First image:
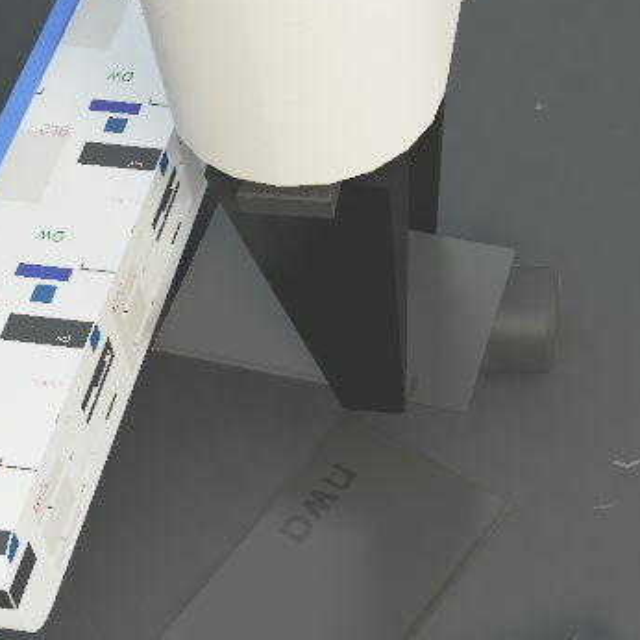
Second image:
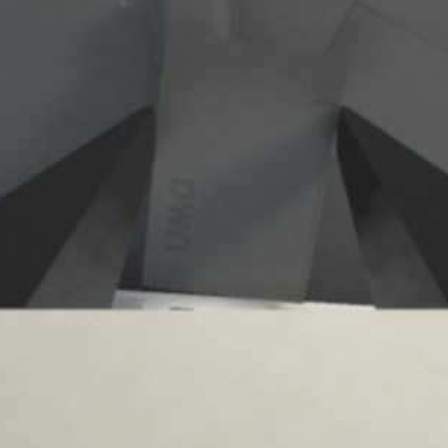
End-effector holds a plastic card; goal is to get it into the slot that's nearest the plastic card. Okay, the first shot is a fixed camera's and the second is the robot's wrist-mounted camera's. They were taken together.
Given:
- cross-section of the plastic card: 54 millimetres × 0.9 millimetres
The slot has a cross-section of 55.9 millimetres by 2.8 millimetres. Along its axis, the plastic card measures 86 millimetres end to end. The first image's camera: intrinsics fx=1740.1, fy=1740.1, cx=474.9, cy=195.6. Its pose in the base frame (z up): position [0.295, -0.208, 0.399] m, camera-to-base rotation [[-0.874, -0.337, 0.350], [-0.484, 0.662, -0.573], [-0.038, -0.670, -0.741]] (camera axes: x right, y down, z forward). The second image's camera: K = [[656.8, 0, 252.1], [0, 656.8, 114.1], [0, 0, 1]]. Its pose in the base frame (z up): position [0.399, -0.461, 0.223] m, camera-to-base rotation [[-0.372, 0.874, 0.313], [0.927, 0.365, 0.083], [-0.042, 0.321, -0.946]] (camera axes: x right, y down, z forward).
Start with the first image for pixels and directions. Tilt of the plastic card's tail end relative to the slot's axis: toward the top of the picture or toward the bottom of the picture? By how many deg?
4 deg down

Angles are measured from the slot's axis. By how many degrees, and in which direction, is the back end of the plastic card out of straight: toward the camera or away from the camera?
3°, toward the camera

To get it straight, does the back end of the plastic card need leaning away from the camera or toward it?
Away from the camera

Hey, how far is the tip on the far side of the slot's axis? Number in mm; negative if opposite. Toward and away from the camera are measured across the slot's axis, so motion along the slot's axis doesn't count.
0.3

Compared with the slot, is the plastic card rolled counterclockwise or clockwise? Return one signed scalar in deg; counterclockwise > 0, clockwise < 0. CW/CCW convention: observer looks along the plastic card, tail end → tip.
2

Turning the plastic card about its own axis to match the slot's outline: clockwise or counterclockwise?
Clockwise
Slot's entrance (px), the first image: (163, 269)
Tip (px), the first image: (188, 270)
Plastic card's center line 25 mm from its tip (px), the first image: (274, 287)
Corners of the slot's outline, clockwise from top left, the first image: (190, 191), (192, 198), (133, 353), (132, 347)
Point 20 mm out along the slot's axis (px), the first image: (233, 277)
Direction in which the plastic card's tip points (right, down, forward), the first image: [-0.97, -0.17, 0.19]
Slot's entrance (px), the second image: (224, 312)
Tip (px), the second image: (222, 294)
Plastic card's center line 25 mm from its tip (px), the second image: (232, 228)
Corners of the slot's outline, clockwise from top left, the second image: (142, 304), (307, 315), (307, 320), (141, 309)
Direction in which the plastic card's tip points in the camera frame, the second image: [-0.14, 0.94, 0.31]
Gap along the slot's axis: 6.9 mm
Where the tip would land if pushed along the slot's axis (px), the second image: (222, 312)
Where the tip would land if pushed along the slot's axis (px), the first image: (163, 267)
